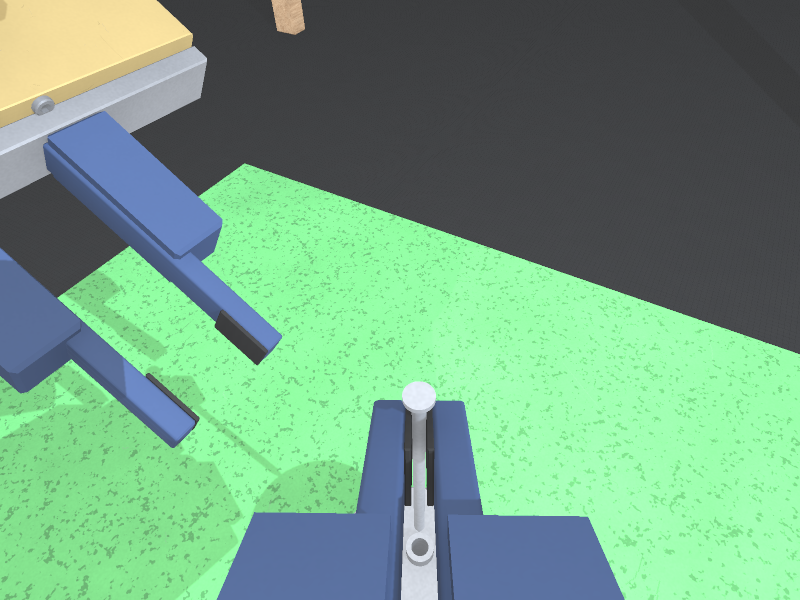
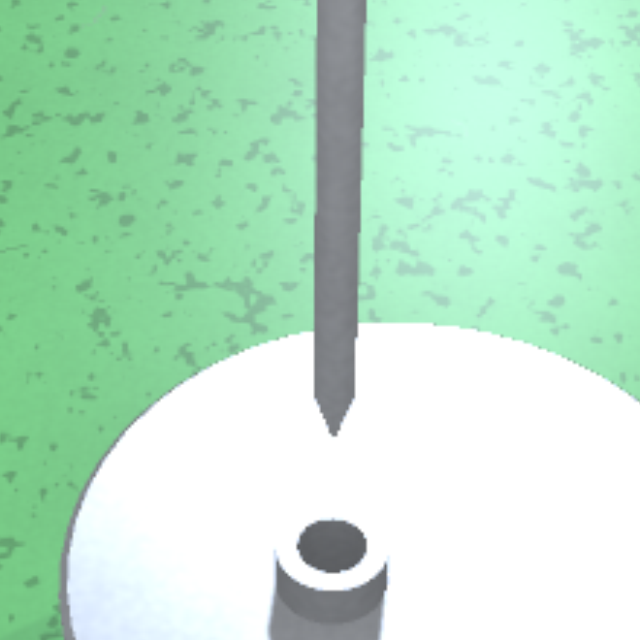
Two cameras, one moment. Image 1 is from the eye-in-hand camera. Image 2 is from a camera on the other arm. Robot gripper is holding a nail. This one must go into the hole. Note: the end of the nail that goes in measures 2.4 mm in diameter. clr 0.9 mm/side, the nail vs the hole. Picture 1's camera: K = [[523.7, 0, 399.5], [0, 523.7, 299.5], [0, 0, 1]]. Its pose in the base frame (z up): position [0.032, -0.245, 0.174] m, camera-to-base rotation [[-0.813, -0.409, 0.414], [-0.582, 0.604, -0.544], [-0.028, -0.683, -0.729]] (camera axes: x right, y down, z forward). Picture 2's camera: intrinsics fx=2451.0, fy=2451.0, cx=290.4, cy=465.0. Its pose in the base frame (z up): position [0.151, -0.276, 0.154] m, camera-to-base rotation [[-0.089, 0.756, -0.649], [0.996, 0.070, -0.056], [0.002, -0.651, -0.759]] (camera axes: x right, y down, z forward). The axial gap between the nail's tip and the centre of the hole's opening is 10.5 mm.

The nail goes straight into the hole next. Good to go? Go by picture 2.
Yes. It's lined up and straight, so push it straight in.
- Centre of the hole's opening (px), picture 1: (419, 547)
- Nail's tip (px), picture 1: (419, 531)
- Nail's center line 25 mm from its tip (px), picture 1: (419, 485)
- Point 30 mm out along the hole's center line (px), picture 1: (419, 498)
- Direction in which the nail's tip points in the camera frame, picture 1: [0.03, 0.69, 0.73]
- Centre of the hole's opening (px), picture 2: (332, 545)
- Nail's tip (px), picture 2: (333, 435)
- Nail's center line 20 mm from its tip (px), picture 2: (338, 180)
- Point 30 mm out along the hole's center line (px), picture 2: (340, 184)
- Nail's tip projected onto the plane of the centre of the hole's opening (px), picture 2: (331, 548)
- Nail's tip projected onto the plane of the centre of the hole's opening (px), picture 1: (419, 546)
